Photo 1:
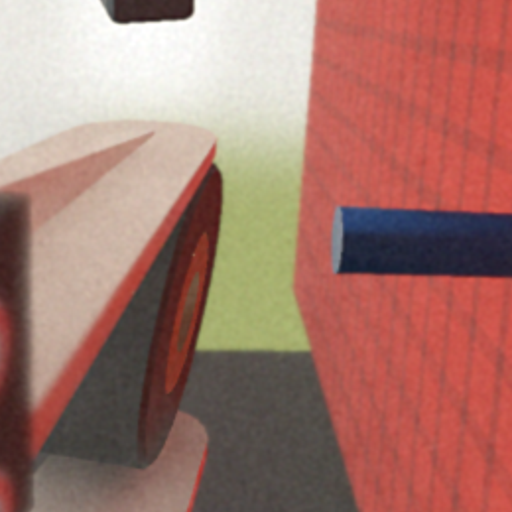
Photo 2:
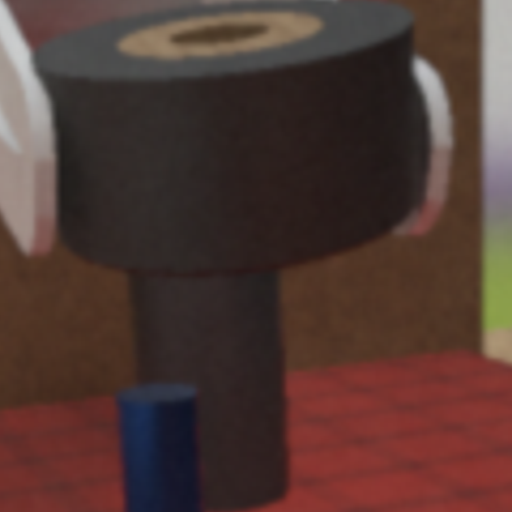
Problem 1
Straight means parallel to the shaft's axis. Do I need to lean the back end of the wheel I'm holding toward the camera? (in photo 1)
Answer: Yes.
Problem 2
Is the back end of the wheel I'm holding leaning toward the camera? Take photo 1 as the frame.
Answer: No.
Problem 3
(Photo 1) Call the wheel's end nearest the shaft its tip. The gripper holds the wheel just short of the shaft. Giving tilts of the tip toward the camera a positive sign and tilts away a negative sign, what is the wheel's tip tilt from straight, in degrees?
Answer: +8°
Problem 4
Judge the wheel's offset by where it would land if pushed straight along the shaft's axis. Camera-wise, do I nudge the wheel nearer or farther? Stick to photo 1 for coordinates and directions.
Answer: nearer
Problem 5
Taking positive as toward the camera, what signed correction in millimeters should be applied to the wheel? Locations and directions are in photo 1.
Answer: +3.3 mm
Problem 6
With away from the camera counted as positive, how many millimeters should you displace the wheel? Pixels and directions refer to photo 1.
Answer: -3.3 mm
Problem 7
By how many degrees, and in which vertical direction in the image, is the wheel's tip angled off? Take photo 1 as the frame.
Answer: 9° down
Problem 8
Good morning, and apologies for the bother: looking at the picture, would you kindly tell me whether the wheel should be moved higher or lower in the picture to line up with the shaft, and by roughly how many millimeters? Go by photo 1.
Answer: Higher, by 10.2 mm
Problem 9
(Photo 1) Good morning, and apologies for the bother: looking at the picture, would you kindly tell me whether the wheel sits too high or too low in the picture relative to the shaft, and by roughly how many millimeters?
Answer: Too low, by 10.2 mm
